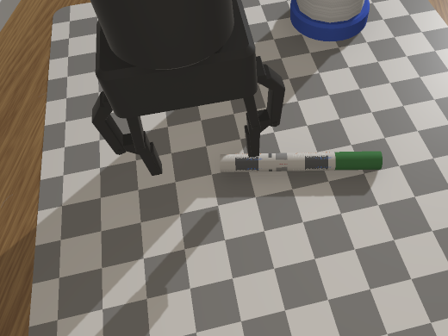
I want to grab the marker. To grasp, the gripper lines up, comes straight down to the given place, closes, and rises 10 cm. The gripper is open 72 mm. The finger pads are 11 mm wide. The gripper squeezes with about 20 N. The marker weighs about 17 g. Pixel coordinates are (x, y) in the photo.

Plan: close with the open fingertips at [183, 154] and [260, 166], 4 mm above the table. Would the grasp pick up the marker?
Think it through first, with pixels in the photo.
Way in: a finger hits the marker at [262, 157].
Answer: No.
